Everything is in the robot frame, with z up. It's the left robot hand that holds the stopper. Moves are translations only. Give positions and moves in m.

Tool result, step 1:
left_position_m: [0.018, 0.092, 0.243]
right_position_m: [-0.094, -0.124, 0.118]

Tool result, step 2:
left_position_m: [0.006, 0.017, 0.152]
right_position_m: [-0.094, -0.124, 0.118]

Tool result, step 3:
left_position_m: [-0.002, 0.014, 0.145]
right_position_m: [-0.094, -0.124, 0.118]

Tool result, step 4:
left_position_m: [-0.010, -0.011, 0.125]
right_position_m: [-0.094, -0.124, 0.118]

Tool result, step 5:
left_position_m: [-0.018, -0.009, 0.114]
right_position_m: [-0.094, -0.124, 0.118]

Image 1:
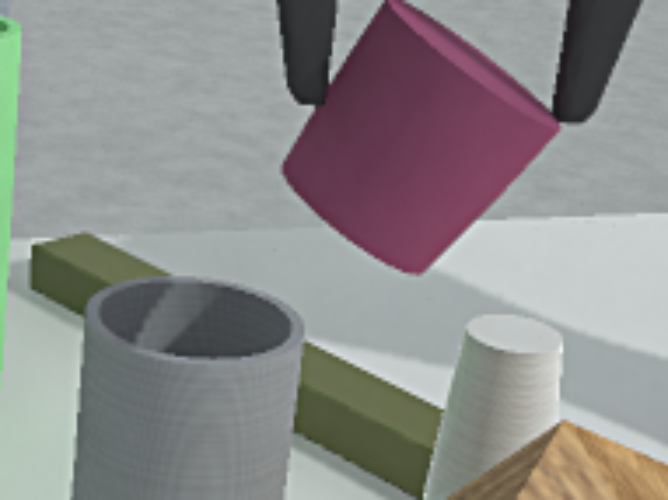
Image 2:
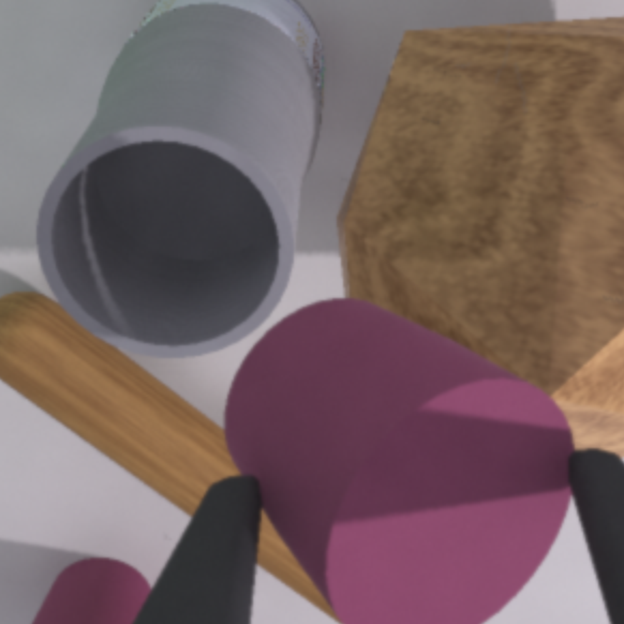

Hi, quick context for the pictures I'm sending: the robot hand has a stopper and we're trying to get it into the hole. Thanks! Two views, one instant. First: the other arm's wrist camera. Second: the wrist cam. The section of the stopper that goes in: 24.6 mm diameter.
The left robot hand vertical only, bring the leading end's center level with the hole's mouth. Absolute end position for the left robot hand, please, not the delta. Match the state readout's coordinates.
[-0.018, -0.009, 0.095]
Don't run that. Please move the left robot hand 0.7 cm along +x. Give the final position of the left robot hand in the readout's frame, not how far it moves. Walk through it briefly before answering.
Now at [-0.018, -0.009, 0.114]
Move by [0.007, 0.000, 0.000]
x: -0.018 + 0.007 = -0.011
y: -0.009 + 0.000 = -0.009
z: 0.114 + 0.000 = 0.114
=> [-0.011, -0.009, 0.114]
